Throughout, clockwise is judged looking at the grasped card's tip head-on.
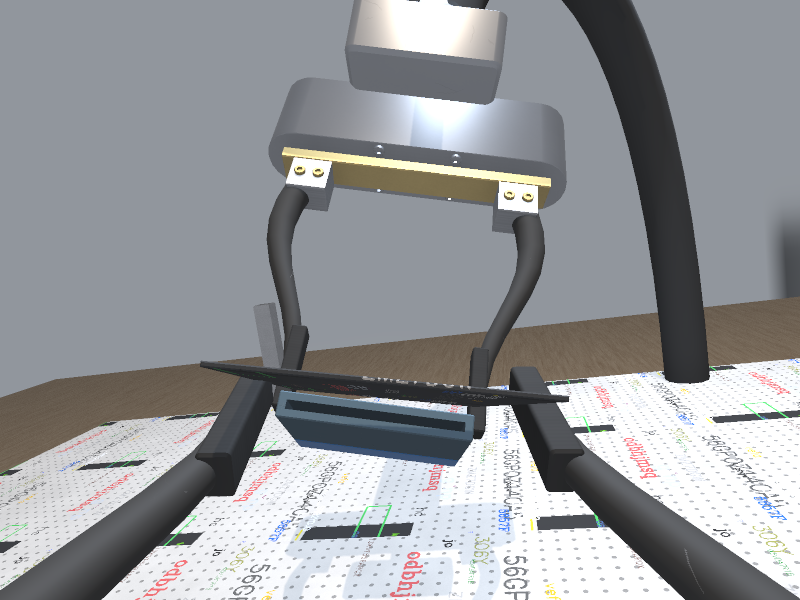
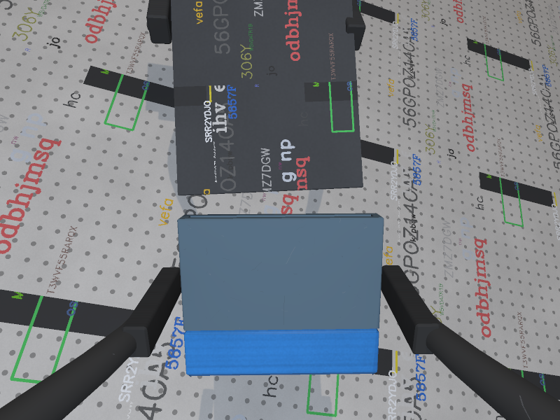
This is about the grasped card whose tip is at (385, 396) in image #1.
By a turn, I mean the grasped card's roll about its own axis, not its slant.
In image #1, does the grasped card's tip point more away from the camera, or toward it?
Away

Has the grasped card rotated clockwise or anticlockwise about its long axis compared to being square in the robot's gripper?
Anticlockwise

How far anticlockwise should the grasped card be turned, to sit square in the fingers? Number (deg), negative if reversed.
-6
